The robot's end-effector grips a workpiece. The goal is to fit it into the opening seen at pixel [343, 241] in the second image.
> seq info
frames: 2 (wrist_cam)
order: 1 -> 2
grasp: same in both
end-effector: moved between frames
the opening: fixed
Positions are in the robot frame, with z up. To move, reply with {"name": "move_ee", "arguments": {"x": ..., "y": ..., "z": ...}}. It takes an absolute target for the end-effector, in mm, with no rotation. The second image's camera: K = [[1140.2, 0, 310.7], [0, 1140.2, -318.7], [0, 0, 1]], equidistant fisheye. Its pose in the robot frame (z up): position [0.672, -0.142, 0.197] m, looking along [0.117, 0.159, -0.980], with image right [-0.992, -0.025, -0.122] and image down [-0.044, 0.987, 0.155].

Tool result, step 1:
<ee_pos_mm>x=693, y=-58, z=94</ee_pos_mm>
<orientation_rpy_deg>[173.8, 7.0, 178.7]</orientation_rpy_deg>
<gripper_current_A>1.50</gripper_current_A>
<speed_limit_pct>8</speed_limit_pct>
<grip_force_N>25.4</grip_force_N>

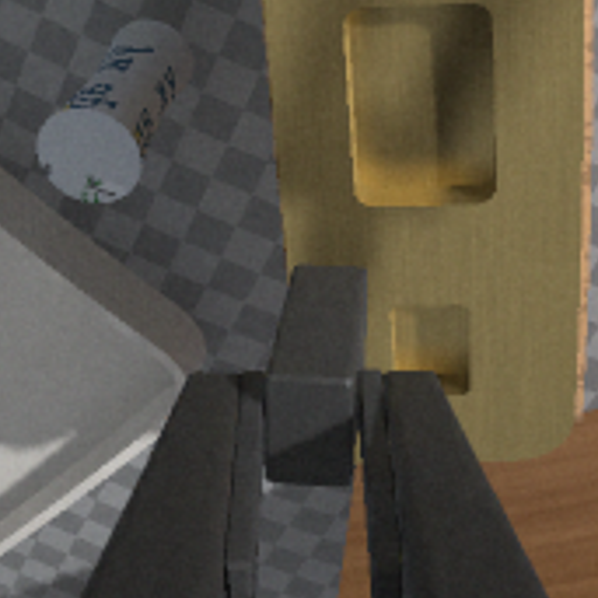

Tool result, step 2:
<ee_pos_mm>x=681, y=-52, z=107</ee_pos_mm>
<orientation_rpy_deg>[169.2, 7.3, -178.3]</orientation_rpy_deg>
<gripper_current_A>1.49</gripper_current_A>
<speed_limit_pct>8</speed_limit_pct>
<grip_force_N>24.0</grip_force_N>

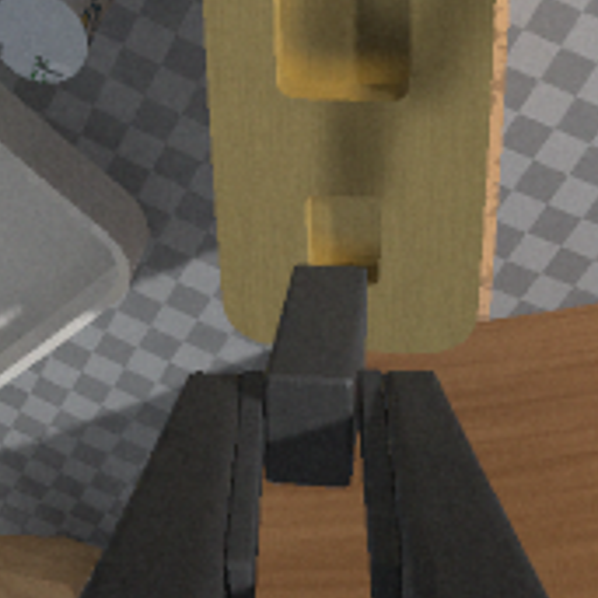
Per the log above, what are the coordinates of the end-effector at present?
x=681, y=-52, z=107

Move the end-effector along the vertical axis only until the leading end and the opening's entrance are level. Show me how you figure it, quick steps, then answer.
Now at x=681, y=-52, z=107
Move by x=0, y=0, z=-17
x: 681 + 0 = 681
y: -52 + 0 = -52
z: 107 - 17 = 90
Final answer: {"name": "move_ee", "arguments": {"x": 681, "y": -52, "z": 90}}
